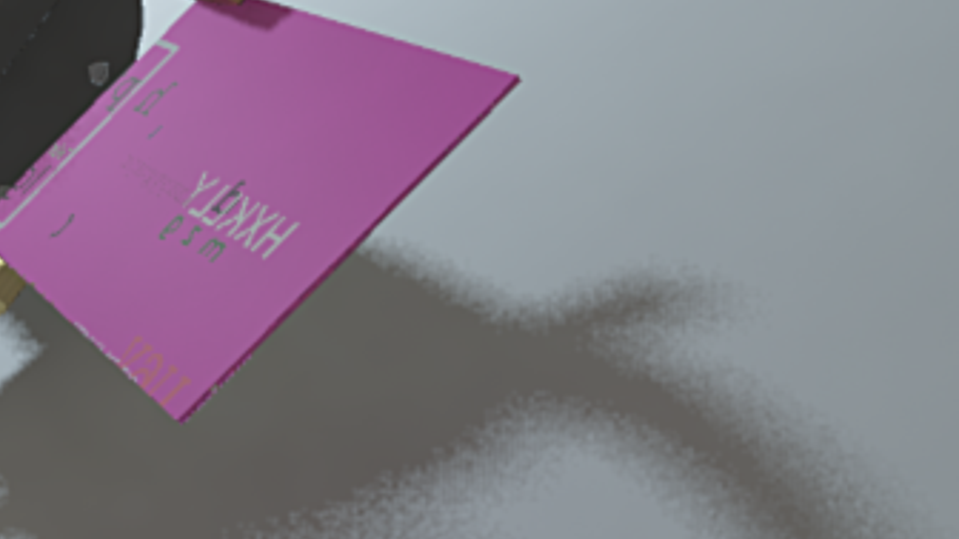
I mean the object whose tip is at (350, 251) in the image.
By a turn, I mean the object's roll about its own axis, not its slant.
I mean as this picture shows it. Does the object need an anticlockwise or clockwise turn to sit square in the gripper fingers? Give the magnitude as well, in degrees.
7 degrees anticlockwise
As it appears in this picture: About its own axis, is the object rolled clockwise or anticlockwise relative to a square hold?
clockwise
